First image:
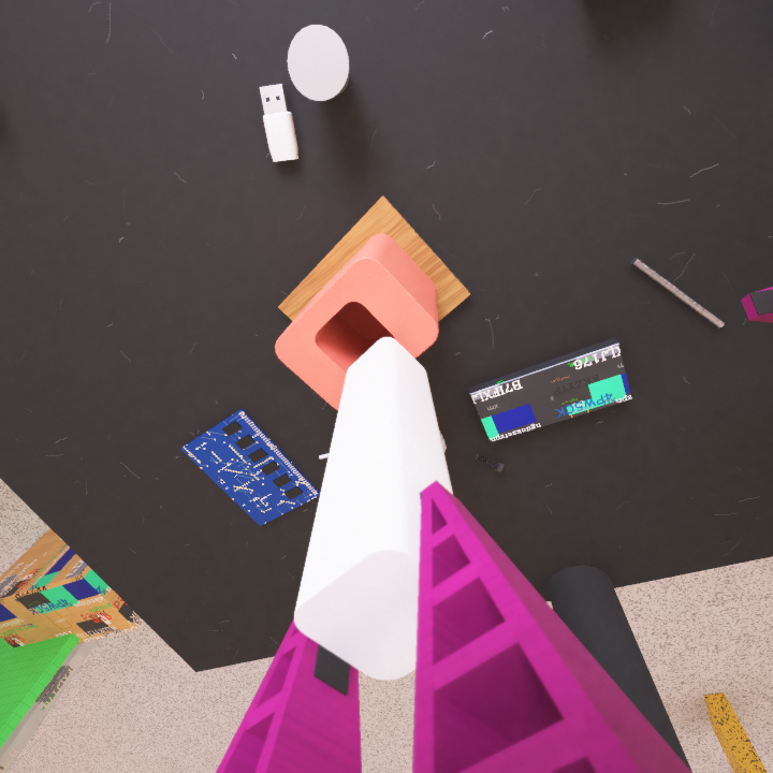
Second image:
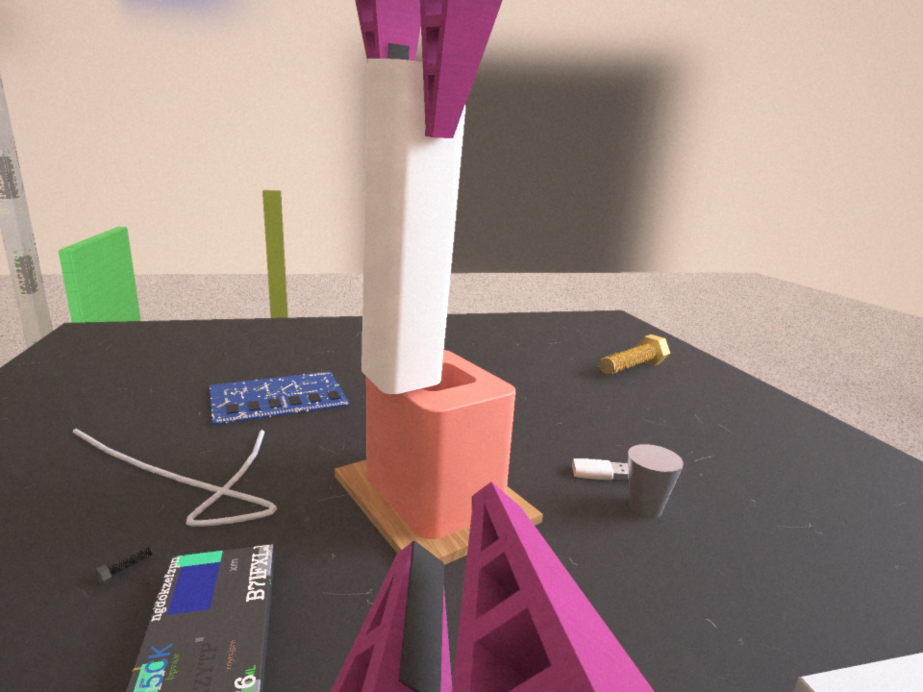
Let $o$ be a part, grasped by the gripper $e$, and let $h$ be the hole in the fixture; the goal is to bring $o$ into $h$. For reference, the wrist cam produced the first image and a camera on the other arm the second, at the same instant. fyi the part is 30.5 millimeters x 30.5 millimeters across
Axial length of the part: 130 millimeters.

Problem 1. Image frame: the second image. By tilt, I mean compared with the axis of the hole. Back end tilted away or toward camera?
toward
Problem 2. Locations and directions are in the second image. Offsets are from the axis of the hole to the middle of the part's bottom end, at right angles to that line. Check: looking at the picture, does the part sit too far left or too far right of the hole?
Too far left
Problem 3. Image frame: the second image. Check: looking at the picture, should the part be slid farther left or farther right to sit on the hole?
Farther right
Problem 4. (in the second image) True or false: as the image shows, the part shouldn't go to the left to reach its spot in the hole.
True
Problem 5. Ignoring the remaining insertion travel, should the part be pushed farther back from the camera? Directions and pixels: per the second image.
Yes.
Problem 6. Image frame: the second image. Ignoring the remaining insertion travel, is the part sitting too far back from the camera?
No.
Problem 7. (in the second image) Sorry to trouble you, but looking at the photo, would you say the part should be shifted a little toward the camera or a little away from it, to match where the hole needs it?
away
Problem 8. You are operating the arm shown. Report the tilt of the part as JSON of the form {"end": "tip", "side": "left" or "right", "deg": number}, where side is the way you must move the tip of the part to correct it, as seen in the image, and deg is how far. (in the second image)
{"end": "tip", "side": "right", "deg": 2}
